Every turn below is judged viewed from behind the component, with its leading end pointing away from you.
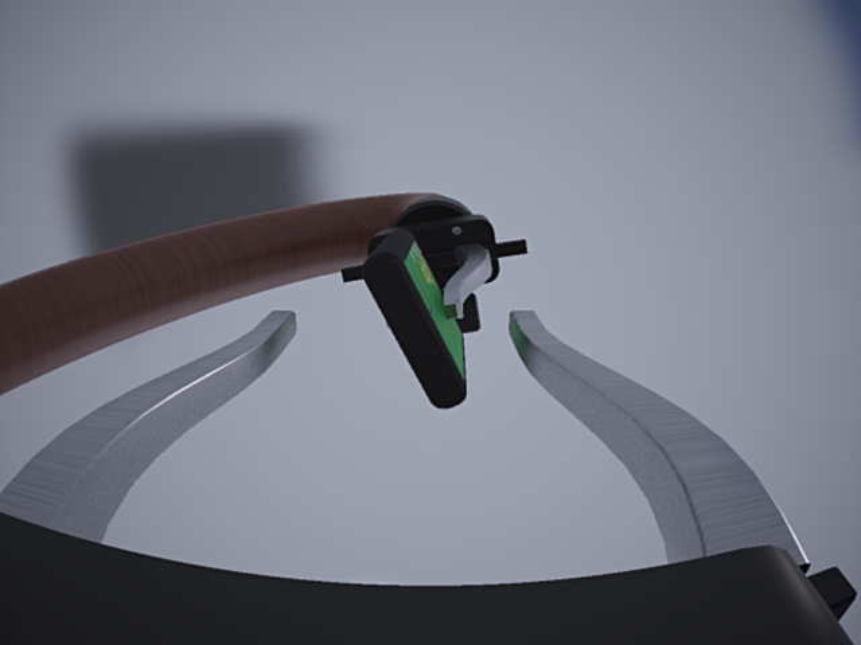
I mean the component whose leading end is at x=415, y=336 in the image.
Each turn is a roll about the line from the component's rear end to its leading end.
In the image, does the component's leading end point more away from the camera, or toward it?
toward

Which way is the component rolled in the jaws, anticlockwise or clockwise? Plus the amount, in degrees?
clockwise, 16 deg

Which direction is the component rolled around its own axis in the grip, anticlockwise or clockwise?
clockwise
